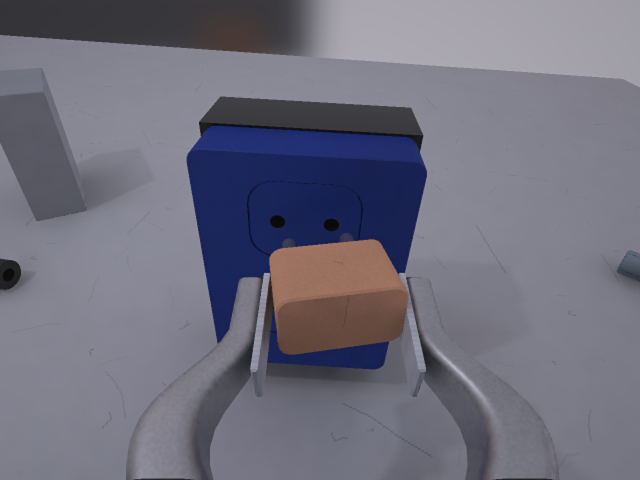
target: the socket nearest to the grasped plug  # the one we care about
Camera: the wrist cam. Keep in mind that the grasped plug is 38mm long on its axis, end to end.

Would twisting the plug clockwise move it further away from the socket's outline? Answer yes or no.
No
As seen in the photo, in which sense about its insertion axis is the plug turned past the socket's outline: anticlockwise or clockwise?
anticlockwise
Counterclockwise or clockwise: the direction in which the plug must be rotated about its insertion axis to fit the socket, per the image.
clockwise
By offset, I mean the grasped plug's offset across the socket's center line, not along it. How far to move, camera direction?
1 mm away from the camera.
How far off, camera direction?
1 mm too close to the camera.
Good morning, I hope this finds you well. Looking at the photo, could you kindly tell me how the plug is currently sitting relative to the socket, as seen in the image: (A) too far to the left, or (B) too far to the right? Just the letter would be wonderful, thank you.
B
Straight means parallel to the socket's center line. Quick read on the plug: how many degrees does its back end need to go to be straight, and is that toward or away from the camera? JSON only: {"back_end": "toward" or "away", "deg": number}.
{"back_end": "away", "deg": 5}
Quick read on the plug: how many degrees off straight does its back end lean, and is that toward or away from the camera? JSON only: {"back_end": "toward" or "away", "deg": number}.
{"back_end": "toward", "deg": 5}
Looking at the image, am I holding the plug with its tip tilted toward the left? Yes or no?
Yes
